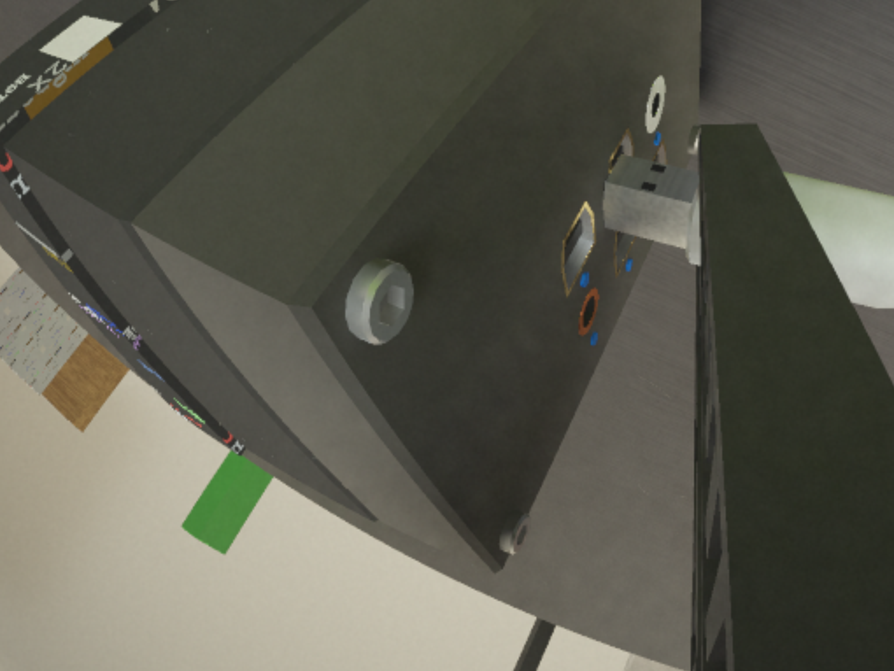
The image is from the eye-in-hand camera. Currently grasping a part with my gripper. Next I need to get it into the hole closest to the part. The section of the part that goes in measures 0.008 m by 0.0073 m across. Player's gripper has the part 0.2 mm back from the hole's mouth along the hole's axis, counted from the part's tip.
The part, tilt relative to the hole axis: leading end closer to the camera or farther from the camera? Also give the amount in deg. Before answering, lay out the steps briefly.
If it were straight, the part would be seen about 73° from end-on
It's seen about 73° from end-on
Its back end leans 73 - 73 = 0°
=> 0°
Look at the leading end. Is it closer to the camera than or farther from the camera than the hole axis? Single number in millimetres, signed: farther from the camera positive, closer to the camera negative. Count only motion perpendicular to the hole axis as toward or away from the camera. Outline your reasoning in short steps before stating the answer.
Leading end at [613, 187], hole at [620, 167]
Gap along the axis ≈ 0.2 mm
Pushed straight in, it lands at [611, 187]
Its miss has a component of 4.8 px closer to the camera
Scale that way ≈ 2.22 px/mm
Offset = 4.8 / 2.22 = 2.2 mm
=> -2.2
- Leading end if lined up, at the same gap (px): [622, 168]
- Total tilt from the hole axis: 1°
